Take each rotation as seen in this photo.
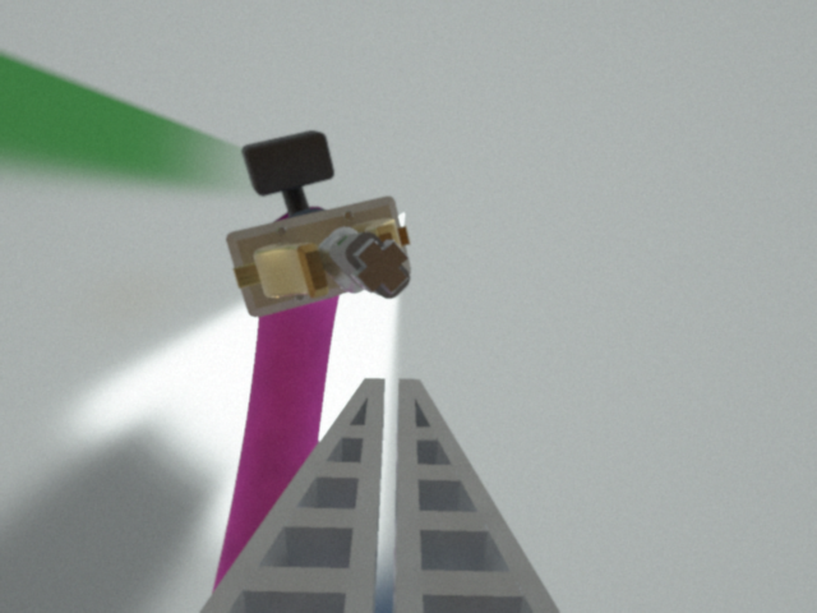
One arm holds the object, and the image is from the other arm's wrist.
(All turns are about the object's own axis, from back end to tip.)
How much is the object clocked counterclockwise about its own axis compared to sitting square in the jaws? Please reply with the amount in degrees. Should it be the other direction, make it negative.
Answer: +29

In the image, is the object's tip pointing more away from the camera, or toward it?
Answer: Toward

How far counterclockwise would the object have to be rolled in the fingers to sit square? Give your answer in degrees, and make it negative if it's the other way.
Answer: -29
